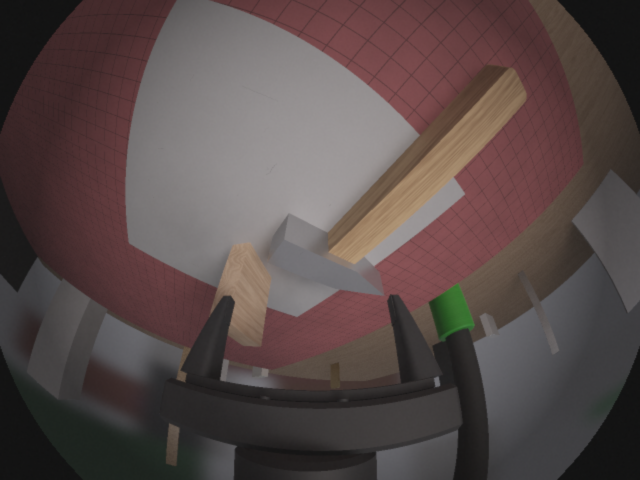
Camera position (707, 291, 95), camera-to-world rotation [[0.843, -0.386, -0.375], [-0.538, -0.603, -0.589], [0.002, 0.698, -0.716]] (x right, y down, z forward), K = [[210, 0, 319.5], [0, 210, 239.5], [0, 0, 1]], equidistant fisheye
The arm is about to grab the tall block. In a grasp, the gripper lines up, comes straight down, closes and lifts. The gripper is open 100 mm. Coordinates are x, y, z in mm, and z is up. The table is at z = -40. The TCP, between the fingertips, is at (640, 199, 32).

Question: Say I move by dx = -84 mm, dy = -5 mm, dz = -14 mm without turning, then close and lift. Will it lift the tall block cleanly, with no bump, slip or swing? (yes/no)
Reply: yes
